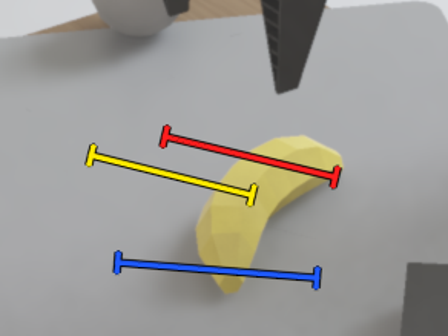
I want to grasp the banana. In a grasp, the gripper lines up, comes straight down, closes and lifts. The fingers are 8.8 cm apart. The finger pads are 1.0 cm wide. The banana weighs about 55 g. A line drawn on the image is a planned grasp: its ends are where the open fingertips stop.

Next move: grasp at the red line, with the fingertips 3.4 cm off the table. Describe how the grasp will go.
The fingers miss it, and close on air.
